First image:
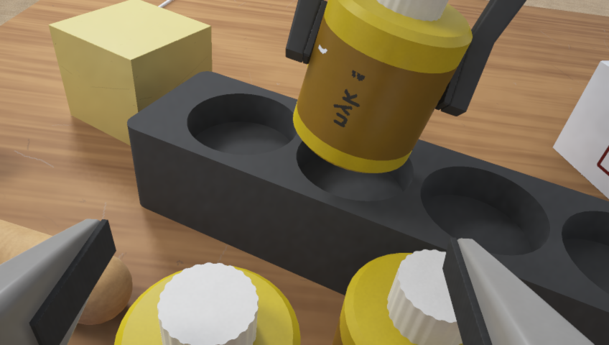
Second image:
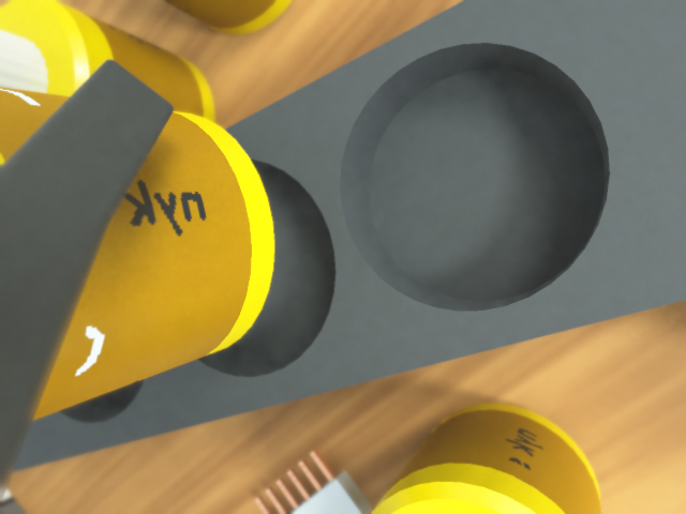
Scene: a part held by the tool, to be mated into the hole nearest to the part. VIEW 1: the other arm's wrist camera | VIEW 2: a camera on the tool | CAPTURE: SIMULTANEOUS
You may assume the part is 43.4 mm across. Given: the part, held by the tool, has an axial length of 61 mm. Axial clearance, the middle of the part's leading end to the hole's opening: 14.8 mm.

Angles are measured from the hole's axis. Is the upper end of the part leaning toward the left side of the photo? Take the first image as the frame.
No

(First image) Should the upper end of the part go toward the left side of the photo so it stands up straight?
Yes

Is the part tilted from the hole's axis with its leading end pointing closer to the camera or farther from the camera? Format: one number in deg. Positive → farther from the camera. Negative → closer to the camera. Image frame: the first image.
0

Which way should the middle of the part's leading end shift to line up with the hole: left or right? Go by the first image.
Right

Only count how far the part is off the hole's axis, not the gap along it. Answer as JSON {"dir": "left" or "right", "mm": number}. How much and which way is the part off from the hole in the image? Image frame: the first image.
{"dir": "left", "mm": 3.7}

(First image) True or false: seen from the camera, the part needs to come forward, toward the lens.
False

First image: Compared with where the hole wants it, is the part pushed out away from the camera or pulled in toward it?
Pulled in
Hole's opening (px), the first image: [355, 160]
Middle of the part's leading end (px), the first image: [350, 135]
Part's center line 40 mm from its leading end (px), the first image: [393, 32]
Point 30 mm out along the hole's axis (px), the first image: [370, 92]
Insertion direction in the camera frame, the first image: [-0.11, 0.77, 0.63]
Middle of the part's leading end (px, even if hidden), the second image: [188, 235]
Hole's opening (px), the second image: [236, 268]
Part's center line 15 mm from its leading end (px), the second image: [116, 243]
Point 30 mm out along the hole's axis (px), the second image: [124, 279]
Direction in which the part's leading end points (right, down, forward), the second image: [0.53, -0.12, 0.84]
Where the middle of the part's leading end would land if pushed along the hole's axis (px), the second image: [236, 235]
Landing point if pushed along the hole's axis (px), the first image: [343, 167]

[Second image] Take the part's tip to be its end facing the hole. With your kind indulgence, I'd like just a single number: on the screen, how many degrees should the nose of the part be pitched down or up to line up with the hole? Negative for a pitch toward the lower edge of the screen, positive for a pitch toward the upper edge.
-4°
